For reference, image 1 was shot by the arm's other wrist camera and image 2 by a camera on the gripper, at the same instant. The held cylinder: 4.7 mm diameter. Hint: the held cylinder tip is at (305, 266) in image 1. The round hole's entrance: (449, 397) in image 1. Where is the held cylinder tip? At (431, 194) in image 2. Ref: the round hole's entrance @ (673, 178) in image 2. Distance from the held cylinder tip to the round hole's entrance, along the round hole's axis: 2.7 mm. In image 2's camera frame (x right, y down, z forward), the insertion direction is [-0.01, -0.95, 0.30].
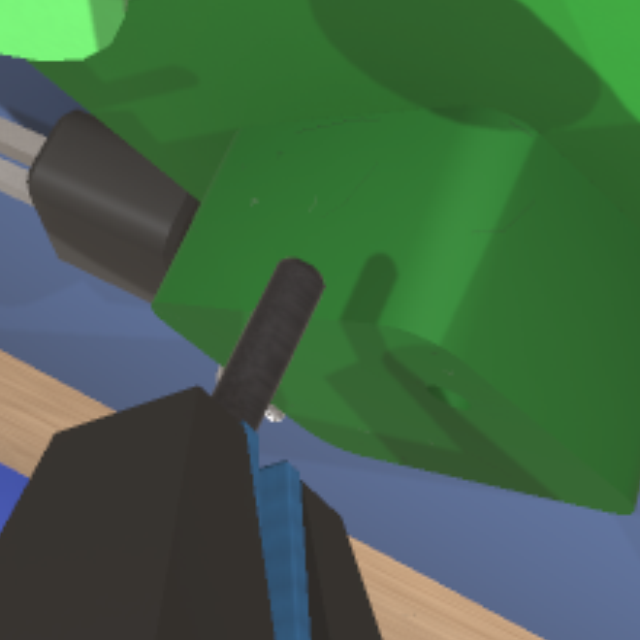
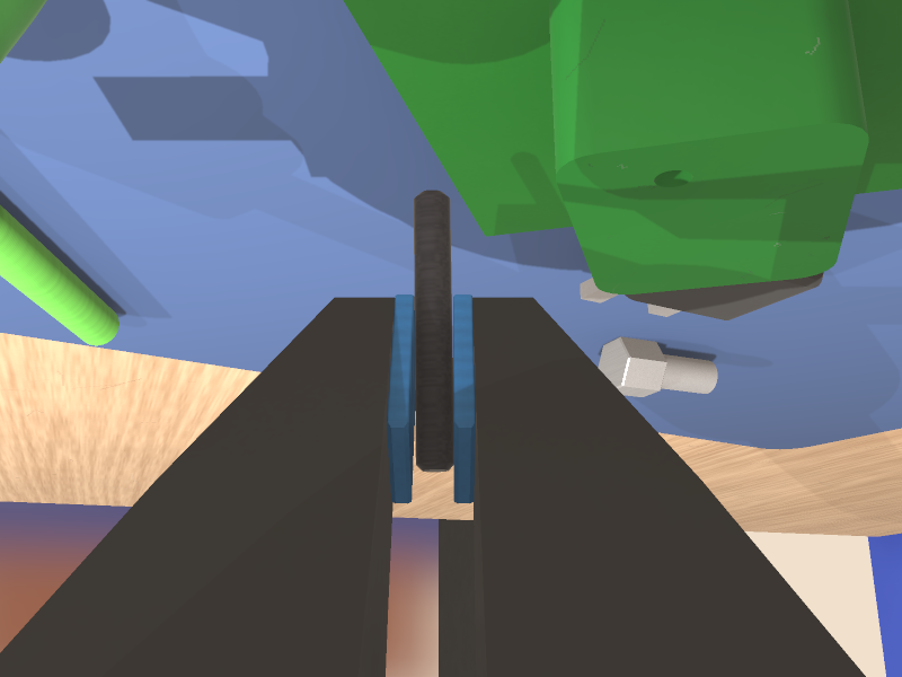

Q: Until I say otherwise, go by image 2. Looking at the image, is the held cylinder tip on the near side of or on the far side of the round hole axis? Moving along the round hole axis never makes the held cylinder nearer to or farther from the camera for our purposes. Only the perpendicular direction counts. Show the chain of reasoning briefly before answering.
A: Image 2: tip at (431, 194), round hole at (673, 178)
Image 1: tip at (305, 266), round hole at (449, 397)
Let g be the gap along the axis, d the offset away from image 2's camera, and s the offset to the right in image 2
s ≈ -31.4 mm
In image 2 it looks -1.6 mm out along the axis: 0.9 g + 0.44 d + 0.06 s = -1.6
In image 1 it looks -15.3 mm across the axis (right is positive): -0.79 d + 0.61 s = -15.3
Solving: g = 2.7 mm, d = -4.9 mm
Answer: near side
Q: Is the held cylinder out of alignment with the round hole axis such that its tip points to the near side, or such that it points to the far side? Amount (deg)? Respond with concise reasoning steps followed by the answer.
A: Tip at (431, 194)
30 mm back along its center line: (434, 424)
If it were straight, that would be at (431, 421)
The difference has a component of 4.6 px to the far side
At about 2.12 px/mm, that's 4.6 / 2.12 = 2.2 mm
Its tail end leans asin(2.2 / 30) = 4° that way, so its tip points to the near side
Answer: 4° to the near side
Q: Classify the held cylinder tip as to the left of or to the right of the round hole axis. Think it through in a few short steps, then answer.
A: Tip at (431, 194), round hole at (673, 178)
Gap along the axis ≈ 2.7 mm
Pushed straight in, it lands at (431, 175)
Its miss has a component of 241.2 px left
Scale that way ≈ 7.69 px/mm
Offset = 241.2 / 7.69 = 31.4 mm
Answer: left
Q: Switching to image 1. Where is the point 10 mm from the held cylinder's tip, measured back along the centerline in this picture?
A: (254, 371)
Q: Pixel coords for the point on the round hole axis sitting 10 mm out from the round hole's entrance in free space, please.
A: (416, 493)
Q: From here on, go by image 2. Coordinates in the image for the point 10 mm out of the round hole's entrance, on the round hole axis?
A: (679, 249)
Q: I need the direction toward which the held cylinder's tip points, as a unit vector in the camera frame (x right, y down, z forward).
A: [-0.02, -0.97, 0.23]
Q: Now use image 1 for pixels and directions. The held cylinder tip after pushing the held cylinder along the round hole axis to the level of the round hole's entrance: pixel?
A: (316, 240)
